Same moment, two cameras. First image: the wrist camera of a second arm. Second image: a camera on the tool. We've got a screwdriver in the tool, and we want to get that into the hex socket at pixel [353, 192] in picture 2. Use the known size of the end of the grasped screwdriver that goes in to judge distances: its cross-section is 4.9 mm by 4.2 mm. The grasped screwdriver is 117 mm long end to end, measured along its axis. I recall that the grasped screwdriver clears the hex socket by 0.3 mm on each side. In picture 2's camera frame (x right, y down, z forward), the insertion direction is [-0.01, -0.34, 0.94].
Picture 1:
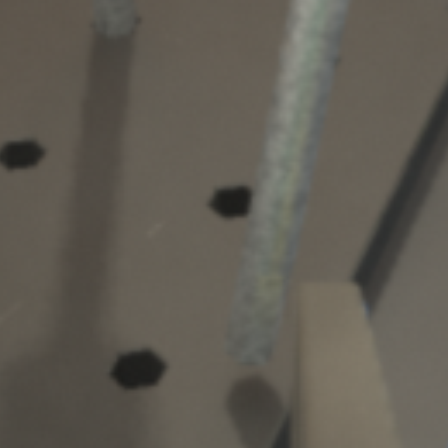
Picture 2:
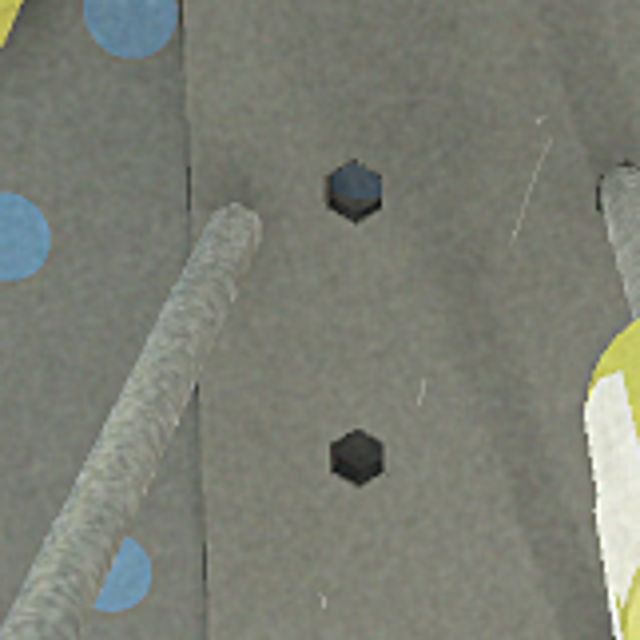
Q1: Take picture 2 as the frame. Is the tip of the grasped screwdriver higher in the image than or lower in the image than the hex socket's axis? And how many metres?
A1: Lower, 0.002 m

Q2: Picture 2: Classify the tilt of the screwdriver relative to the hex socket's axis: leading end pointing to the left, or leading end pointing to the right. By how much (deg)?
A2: Right, 7°

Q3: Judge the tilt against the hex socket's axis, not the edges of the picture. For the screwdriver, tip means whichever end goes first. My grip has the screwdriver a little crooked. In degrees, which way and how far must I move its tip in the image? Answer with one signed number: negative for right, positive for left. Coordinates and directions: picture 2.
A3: 7°

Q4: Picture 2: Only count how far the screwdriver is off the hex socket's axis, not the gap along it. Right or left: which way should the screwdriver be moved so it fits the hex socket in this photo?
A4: right

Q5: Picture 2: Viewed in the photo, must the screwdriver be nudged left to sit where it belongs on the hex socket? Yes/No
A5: No

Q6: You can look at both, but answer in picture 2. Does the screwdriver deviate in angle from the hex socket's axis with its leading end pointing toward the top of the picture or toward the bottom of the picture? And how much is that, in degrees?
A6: Up, 15°

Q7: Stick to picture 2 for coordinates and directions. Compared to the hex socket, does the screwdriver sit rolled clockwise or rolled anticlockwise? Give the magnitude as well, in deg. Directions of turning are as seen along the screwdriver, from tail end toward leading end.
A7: 0°

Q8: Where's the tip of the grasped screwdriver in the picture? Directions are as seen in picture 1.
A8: x=248, y=353

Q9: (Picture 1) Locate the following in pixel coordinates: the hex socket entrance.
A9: x=137, y=367

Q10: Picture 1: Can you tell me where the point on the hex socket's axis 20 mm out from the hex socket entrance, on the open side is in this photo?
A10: x=122, y=207

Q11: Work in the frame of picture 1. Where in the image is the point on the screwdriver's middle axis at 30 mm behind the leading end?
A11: x=306, y=64

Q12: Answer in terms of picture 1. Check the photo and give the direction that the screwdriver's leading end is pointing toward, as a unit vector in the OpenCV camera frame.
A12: [-0.17, 0.90, 0.41]

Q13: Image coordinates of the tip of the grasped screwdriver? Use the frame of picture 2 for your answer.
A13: x=237, y=225

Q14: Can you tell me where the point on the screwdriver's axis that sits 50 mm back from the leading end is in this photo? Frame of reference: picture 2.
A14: x=87, y=536

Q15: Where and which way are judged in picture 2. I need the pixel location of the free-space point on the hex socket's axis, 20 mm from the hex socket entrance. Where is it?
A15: x=340, y=237

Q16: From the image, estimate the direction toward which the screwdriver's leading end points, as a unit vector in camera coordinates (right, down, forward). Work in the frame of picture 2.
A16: [0.11, -0.57, 0.82]

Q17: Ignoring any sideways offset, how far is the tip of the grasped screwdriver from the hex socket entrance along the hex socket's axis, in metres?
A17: 0.003 m

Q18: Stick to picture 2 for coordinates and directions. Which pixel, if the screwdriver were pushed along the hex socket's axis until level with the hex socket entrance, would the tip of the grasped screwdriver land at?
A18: x=240, y=219

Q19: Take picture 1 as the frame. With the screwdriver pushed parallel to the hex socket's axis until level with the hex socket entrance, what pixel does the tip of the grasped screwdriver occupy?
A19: x=249, y=375
